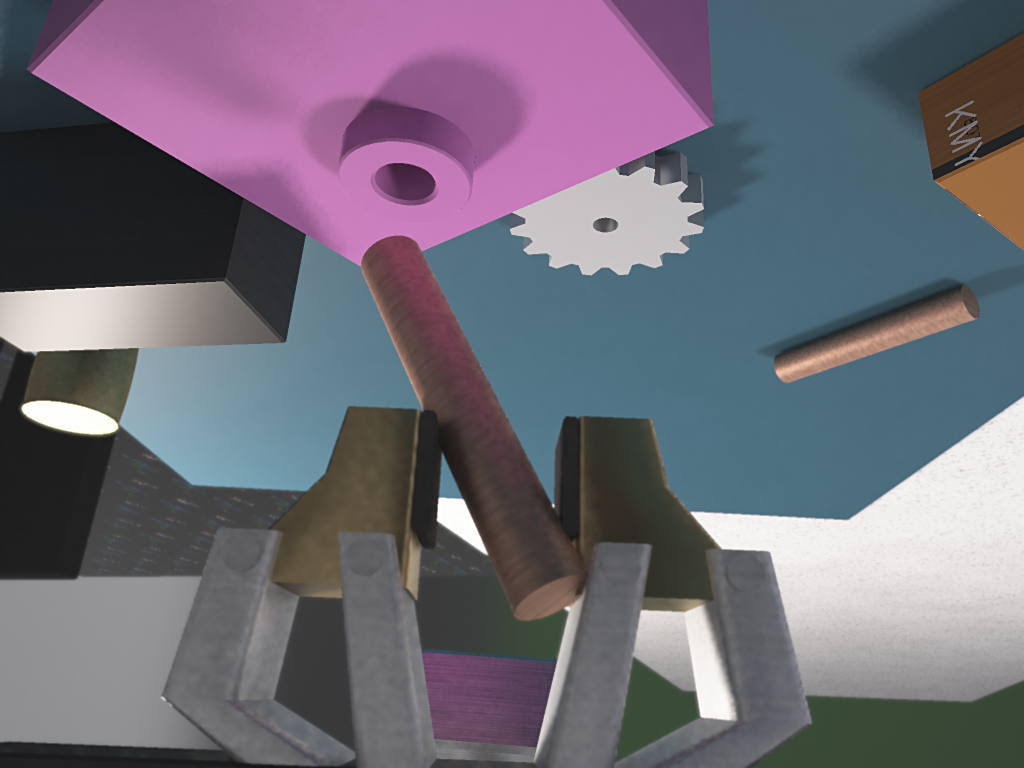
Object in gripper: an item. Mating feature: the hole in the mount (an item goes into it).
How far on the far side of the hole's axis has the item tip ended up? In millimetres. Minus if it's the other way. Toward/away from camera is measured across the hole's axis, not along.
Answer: -4.2
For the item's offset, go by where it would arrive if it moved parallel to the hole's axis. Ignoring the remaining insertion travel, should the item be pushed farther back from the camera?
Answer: Yes.
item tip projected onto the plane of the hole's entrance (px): (403, 169)
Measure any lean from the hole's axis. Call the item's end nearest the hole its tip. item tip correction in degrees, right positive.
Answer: 23
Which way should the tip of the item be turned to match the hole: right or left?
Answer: Right
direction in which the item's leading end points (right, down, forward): [-0.39, -0.73, 0.56]
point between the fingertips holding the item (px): (499, 430)
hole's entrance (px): (404, 185)
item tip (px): (391, 260)
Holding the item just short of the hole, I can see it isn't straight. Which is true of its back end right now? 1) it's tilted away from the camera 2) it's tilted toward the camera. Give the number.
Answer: 2
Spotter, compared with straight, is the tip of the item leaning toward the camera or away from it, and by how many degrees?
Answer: Away from the camera, 19°
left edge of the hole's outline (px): (374, 179)
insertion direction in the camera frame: [0.06, -0.91, 0.41]
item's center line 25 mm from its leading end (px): (443, 369)
